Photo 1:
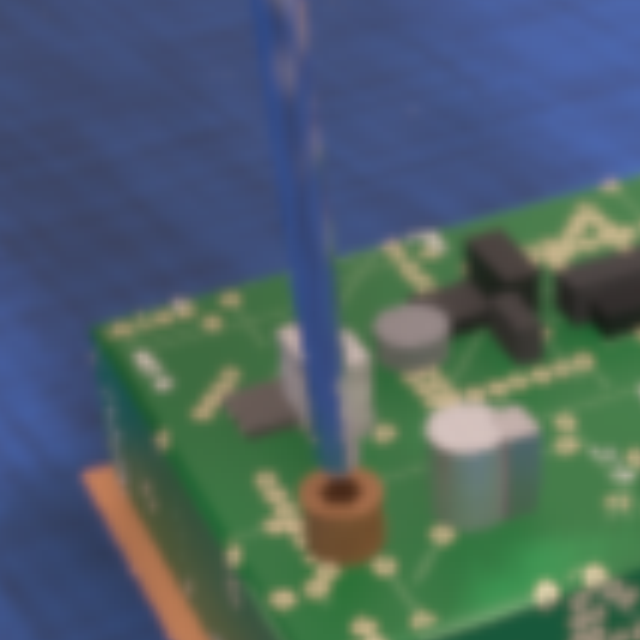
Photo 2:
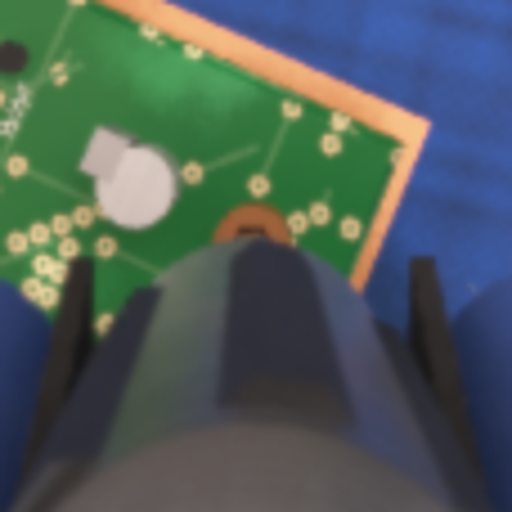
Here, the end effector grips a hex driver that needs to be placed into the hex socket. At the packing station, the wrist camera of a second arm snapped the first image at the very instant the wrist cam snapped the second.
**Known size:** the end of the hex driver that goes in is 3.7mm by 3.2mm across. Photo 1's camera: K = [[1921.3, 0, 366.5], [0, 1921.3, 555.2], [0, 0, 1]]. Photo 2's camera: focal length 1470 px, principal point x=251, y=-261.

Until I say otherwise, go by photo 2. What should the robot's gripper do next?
Swing the hex driver's tail end 2.6 degrees left, pivoting on its tip. Turn it 8.2 degrees clockwise, as seen from its tail end. Then push it straight in.
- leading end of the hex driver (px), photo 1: x=338, y=464
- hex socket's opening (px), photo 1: x=341, y=491
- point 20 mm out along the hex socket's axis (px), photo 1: x=326, y=292
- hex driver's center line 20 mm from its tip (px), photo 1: x=311, y=265
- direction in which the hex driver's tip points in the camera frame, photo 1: [0.09, 0.74, 0.66]
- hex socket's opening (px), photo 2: x=252, y=247
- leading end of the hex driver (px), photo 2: x=251, y=251
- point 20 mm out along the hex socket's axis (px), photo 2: x=240, y=276
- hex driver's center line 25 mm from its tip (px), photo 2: x=251, y=297
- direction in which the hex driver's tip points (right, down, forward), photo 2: [0.00, 0.21, 0.98]
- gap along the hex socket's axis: 2.9 mm
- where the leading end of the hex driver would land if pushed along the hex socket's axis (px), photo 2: x=253, y=248
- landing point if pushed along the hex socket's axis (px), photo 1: x=340, y=491
